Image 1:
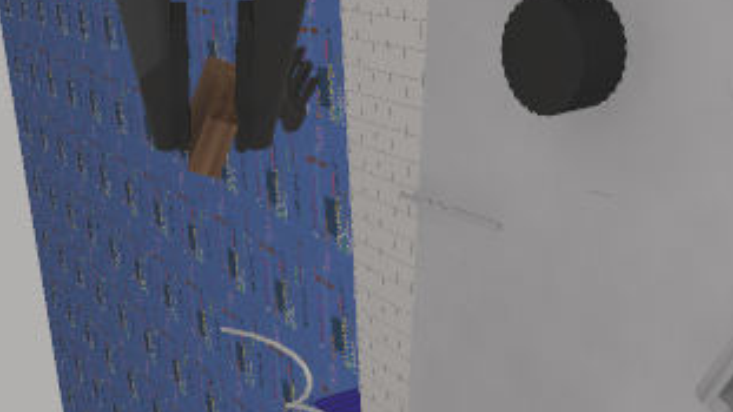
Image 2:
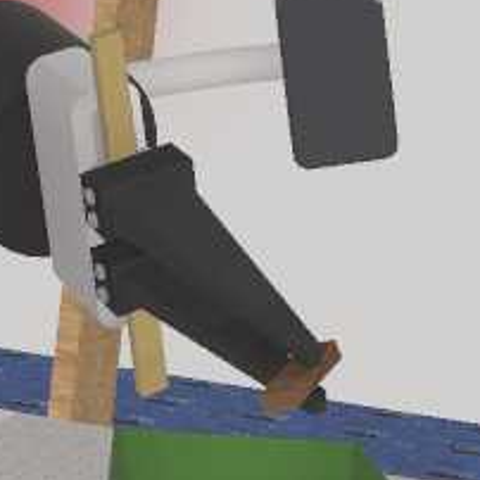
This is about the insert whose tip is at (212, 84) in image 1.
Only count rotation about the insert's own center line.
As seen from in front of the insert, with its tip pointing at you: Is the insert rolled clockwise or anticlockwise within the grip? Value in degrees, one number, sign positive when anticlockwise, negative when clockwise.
19
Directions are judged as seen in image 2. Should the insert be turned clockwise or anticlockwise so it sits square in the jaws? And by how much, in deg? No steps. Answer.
19° clockwise
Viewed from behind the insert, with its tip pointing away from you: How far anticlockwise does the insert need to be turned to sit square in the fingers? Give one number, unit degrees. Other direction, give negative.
19
